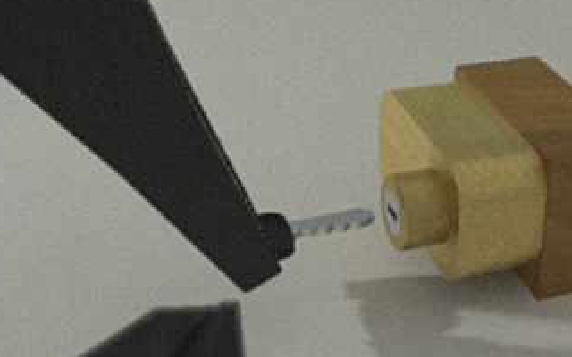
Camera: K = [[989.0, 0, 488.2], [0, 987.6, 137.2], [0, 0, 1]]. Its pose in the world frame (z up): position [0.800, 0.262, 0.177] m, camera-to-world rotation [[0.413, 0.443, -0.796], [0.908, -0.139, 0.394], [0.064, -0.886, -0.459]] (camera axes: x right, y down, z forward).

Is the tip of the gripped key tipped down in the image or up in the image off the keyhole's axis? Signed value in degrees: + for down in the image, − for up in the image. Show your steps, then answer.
Tip at (373, 216)
30 mm back along its center line: (267, 237)
If it were straight, that would be at (267, 234)
The difference has a component of 2.1 px down in the image
At about 3.67 px/mm, that's 2.1 / 3.67 = 0.6 mm
Its back end leans asin(0.6 / 30) = 1° that way, so its tip points up in the image
Answer: -1

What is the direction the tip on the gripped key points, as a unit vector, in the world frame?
[0.02, 1.00, 0.04]

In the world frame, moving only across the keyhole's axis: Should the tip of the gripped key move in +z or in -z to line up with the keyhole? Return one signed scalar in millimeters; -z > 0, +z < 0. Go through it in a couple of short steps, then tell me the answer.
Move down in the image ≈ 0.1 mm, along [0.55, 0.00, -0.83]
Move away from the camera ≈ -3.6 mm, along [-0.83, 0.00, -0.55]
z: 0.1 × -0.83 + -3.6 × -0.55 = 1.9 mm
Answer: -1.9

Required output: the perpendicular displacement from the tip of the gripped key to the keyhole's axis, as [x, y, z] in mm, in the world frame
[3.1, 0.0, 1.9]

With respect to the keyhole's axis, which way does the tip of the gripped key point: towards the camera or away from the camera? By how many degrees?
2 degrees towards

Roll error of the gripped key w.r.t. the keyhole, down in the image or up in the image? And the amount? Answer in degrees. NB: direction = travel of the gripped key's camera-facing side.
Hard to tell from this view: probably between 4 degrees up and 30 degrees down. A closer look or another angle would help.

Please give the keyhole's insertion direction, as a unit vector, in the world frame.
[0.00, 1.00, 0.00]

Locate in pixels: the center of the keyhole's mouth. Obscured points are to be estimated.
(392, 213)

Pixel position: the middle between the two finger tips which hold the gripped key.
(250, 248)

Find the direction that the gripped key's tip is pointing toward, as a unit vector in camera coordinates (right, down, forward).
[0.92, -0.16, 0.36]

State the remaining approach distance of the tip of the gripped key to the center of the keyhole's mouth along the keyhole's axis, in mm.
4.7 mm

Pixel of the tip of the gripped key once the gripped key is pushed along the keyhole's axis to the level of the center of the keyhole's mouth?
(388, 213)
